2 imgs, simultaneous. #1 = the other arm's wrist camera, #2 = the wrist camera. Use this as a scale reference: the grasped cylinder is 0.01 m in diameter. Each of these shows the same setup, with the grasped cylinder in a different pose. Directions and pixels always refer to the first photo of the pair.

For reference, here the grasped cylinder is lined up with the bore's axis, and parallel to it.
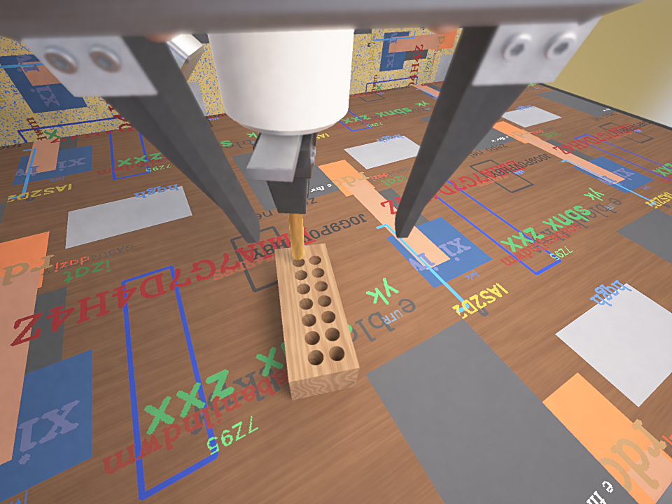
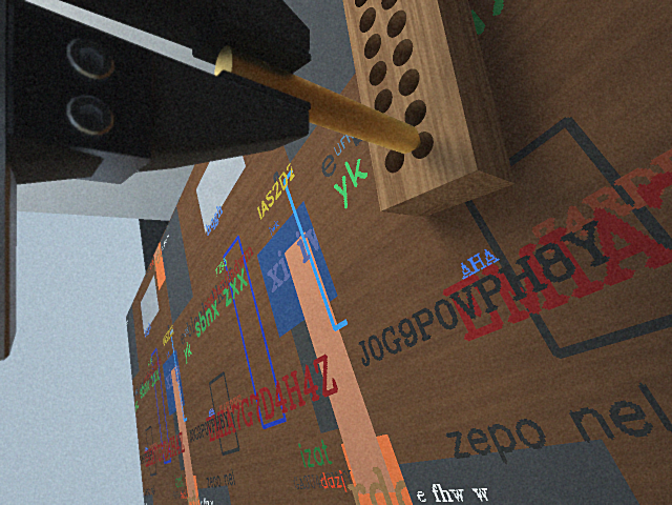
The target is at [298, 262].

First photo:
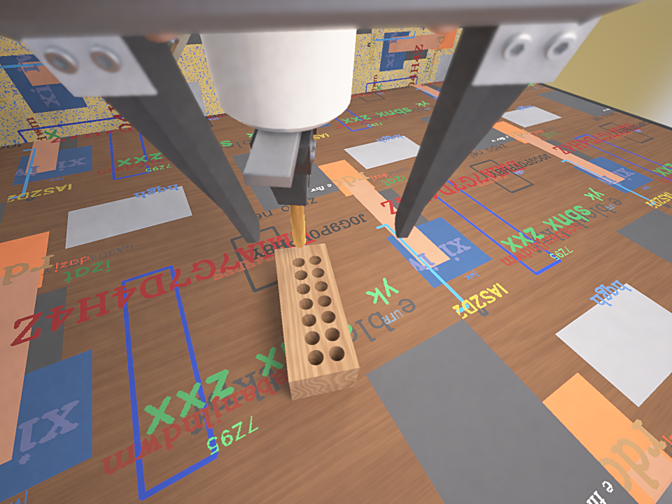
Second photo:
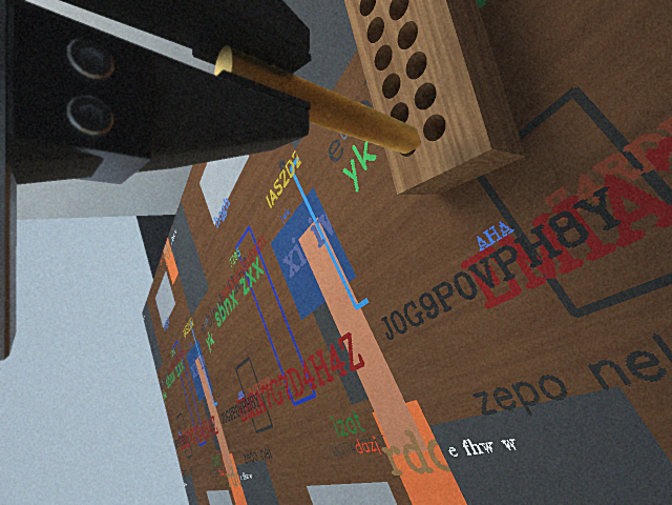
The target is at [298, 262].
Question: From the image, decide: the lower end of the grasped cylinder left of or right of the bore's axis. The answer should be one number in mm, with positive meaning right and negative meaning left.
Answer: 1.9
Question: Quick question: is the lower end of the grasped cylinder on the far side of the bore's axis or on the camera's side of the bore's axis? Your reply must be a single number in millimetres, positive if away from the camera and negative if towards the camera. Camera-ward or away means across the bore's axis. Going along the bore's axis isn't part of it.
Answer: 6.8
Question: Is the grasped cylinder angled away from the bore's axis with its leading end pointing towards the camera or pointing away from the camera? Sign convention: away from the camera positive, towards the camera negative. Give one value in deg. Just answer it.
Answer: 7
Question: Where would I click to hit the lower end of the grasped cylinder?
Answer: [300, 246]
